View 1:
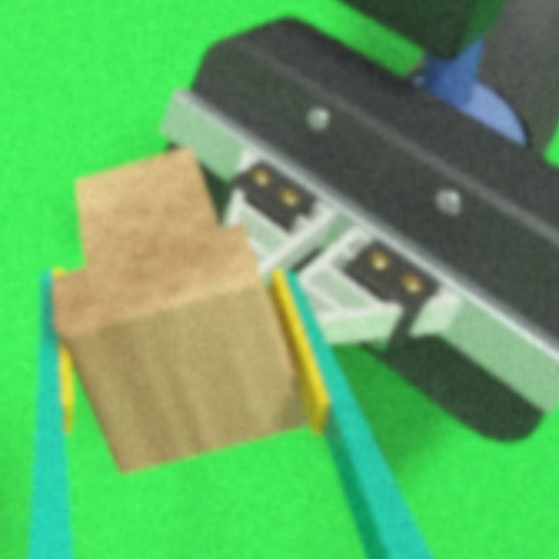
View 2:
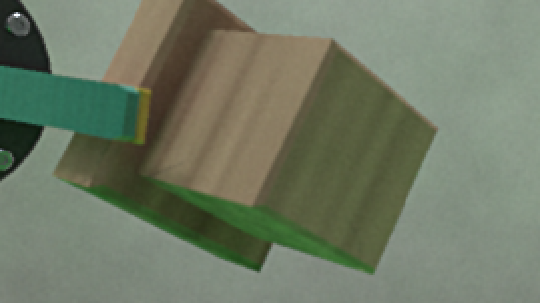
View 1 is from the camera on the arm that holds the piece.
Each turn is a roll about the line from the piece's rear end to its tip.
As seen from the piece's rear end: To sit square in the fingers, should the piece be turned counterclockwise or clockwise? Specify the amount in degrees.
Clockwise, 19.8°
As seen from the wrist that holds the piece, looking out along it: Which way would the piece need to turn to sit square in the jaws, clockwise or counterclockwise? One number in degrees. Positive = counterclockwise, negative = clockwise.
-19.8
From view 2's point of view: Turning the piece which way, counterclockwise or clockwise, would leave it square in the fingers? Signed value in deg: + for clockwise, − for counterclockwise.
-19.8
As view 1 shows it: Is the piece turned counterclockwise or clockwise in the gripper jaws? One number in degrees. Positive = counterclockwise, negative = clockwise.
19.8
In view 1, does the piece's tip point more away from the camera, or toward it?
Away
